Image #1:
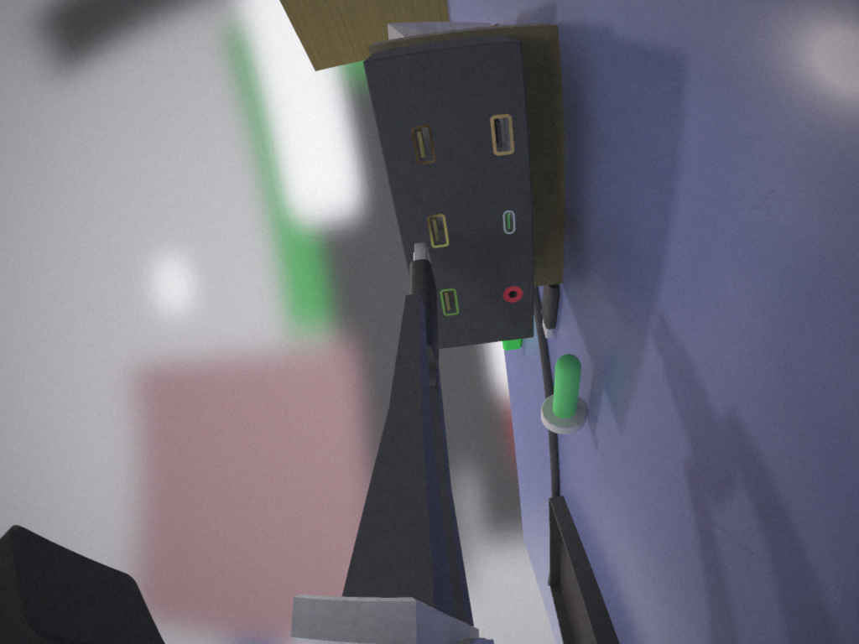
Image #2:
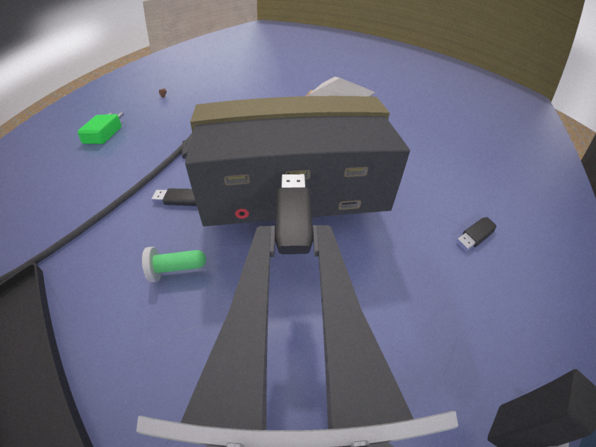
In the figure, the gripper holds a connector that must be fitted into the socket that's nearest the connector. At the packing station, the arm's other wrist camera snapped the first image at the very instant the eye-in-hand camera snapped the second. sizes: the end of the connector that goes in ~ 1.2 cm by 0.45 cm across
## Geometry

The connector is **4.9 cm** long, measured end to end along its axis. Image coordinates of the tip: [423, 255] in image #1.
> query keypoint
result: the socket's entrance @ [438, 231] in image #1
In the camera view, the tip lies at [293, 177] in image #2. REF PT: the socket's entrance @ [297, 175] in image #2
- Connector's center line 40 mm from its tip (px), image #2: [294, 234]

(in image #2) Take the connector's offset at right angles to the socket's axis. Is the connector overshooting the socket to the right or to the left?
left

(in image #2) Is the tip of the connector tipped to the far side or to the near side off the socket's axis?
Far side

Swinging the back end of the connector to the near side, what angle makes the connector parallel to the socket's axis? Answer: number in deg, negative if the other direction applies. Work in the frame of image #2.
-2
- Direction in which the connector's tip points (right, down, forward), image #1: [-0.02, -0.73, 0.68]

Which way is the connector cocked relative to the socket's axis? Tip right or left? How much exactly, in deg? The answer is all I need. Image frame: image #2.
Right, 6 degrees
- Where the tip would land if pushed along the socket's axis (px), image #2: [291, 166]

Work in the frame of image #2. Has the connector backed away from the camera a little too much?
No
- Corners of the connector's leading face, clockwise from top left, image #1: [414, 243], [426, 241], [431, 266], [420, 268]
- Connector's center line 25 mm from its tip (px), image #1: [423, 302]
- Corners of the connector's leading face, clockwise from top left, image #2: [281, 174], [304, 174], [304, 180], [282, 181]
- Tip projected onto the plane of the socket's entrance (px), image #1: [423, 242]
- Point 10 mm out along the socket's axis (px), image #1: [438, 244]

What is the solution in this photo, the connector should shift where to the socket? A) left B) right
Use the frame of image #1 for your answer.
B

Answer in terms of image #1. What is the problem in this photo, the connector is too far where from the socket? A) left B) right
A
